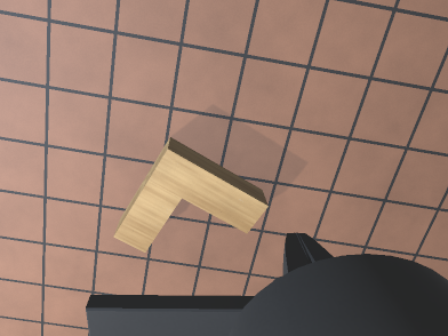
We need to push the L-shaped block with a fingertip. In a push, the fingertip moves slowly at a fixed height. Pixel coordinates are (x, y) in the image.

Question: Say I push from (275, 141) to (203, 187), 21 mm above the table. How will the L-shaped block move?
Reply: It slides along with almost no turn.
